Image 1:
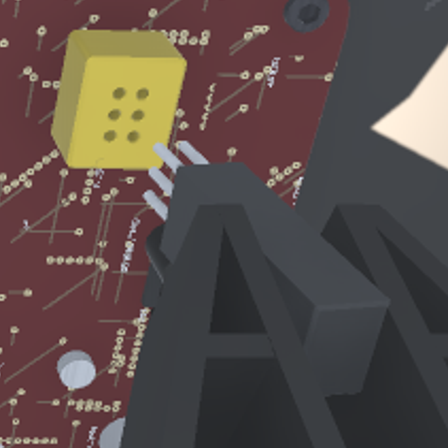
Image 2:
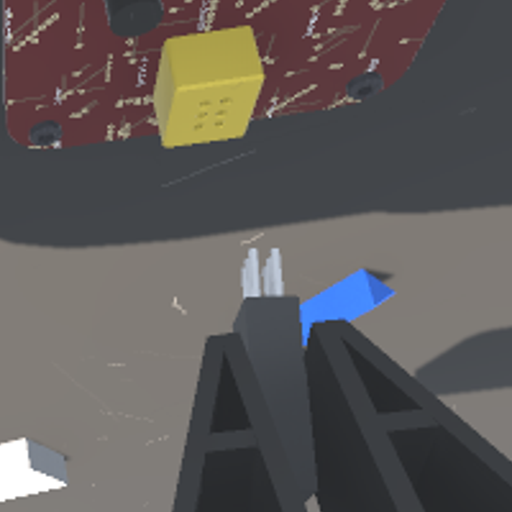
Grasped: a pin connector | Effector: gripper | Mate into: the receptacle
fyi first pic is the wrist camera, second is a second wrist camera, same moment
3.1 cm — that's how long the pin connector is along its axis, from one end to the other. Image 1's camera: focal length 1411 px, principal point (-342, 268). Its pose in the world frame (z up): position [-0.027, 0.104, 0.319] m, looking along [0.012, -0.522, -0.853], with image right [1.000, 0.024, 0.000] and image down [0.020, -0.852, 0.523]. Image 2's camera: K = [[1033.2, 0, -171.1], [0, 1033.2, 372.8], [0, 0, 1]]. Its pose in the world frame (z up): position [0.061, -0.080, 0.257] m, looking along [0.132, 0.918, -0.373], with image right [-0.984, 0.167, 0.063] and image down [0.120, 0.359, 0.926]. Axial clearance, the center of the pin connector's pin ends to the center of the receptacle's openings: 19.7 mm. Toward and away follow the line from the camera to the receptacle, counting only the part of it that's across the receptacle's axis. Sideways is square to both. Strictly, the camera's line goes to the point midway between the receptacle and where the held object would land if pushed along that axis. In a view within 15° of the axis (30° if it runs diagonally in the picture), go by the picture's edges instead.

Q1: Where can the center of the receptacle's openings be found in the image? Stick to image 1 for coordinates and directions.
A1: (126, 115)
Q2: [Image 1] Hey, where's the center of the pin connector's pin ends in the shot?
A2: (165, 170)
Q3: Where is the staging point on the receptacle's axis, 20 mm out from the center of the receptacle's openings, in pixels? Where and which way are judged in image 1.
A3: (185, 205)
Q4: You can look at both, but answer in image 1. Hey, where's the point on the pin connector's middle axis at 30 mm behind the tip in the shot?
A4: (334, 346)
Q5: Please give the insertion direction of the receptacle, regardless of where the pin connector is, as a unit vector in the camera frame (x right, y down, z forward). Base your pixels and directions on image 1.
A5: [0.00, -0.52, 0.85]
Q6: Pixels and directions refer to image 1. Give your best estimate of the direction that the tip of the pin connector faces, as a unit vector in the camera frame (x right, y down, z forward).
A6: [-0.13, -0.51, 0.85]
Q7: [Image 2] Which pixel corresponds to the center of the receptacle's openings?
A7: (211, 114)
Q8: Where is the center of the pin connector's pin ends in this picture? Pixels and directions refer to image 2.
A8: (259, 259)
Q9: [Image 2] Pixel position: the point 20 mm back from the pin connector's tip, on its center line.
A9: (272, 411)
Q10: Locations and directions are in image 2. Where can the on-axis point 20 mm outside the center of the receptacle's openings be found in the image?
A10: (244, 251)
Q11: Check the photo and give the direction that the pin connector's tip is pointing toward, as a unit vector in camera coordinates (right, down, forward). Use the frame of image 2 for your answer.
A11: [0.06, -0.94, 0.34]
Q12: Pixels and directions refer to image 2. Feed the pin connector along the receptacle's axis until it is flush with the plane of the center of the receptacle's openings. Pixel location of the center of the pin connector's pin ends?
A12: (227, 127)
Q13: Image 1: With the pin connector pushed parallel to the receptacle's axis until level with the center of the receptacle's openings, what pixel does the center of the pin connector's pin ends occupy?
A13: (109, 85)
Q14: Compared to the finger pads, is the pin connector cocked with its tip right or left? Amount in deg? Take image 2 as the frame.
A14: right, 7.6 degrees
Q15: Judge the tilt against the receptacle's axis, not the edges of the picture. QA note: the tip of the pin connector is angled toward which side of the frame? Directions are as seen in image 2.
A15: Right
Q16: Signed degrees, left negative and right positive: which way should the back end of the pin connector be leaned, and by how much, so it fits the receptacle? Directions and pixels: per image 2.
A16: +7.4°
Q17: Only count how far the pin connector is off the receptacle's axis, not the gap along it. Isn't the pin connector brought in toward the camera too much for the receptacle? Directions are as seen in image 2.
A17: No
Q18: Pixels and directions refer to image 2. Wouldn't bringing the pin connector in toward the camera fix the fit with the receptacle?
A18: Yes
